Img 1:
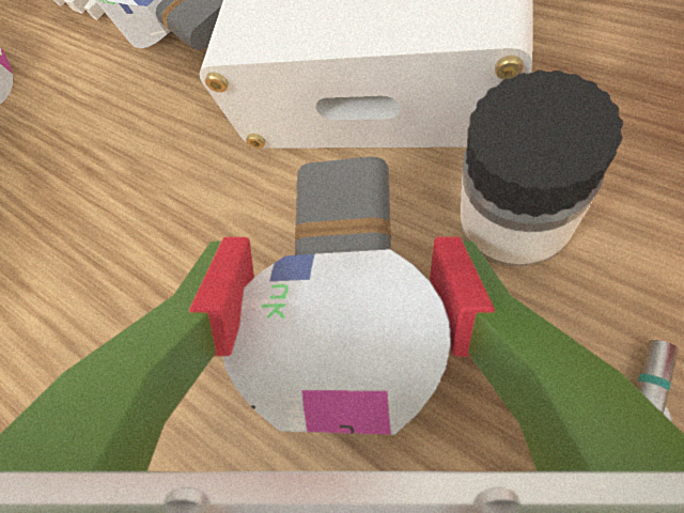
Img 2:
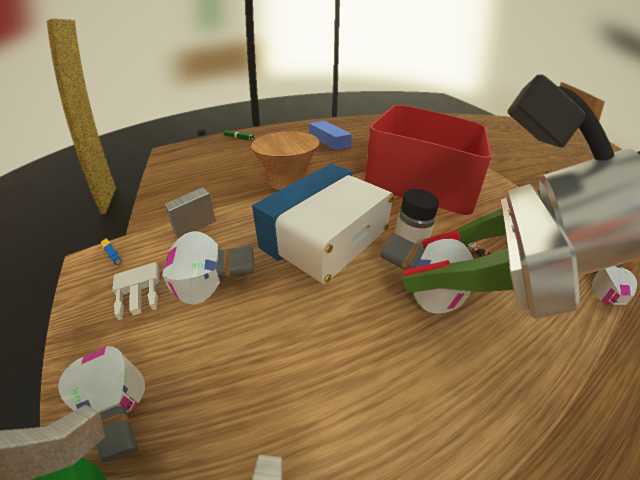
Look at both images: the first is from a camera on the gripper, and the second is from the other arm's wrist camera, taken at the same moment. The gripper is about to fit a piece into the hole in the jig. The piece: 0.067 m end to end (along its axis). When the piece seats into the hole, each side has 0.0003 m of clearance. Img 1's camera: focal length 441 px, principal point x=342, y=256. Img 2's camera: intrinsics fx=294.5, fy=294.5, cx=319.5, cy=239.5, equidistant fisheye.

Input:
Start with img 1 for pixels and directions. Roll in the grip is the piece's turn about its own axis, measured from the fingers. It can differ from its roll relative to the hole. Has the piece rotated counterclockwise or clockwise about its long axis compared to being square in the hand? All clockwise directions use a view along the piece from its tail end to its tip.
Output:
Counterclockwise
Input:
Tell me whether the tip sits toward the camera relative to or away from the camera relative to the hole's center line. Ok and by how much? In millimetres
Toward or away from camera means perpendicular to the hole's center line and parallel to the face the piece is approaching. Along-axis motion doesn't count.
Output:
Toward, 4.1 mm
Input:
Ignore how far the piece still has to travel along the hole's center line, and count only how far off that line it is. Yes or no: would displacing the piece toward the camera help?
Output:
No
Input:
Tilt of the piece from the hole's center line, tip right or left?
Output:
Left
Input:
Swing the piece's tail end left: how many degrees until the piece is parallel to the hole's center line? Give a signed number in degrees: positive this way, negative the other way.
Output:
9
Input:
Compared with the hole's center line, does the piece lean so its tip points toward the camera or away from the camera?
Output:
Toward
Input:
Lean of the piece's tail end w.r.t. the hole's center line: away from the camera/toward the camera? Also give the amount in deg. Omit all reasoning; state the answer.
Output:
Away, 4°
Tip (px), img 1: x=342, y=167
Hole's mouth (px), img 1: x=357, y=108
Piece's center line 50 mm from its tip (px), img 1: x=342, y=353
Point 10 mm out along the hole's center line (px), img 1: x=352, y=136
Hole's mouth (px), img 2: x=360, y=235
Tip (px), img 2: x=387, y=244
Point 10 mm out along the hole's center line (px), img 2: x=371, y=241
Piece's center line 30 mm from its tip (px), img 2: x=423, y=263
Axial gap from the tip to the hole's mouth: 23.3 mm
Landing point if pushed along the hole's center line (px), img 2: x=361, y=231
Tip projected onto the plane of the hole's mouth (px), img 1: x=354, y=98
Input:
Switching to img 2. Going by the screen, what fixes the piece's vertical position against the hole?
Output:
Bring it lower
